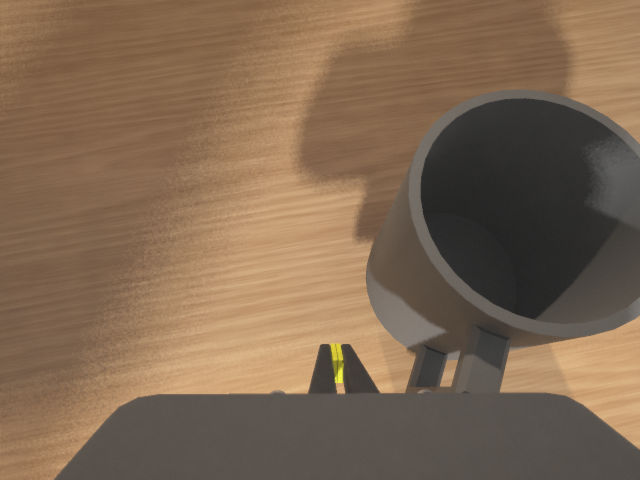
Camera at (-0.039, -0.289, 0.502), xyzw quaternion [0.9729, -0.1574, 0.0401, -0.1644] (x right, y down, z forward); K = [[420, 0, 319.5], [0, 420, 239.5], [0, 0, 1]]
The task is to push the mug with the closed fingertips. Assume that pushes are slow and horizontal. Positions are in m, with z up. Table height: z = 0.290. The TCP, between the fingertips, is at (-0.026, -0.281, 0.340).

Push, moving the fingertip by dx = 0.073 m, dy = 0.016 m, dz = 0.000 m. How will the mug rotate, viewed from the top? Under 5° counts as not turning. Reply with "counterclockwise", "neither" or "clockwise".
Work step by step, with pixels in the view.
The push goes from (335, 354) to (490, 256).
In the view, it goes mostly right.
The center of mass is at (469, 269). Projected to the push's height, it's at (475, 264).
The push's line passes through the center of mass.
Pushing right, through the center of mass, slides it with almost no turn.
Answer: neither
